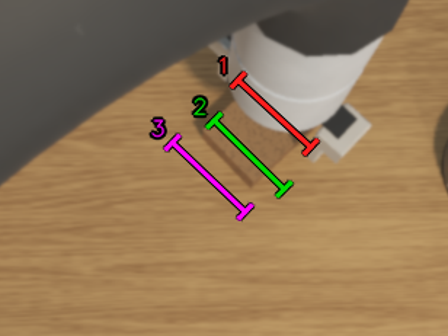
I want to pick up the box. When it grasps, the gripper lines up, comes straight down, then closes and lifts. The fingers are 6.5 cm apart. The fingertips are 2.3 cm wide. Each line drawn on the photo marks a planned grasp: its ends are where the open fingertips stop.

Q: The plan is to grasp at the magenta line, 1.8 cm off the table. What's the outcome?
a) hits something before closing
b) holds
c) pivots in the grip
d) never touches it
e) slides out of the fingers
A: d
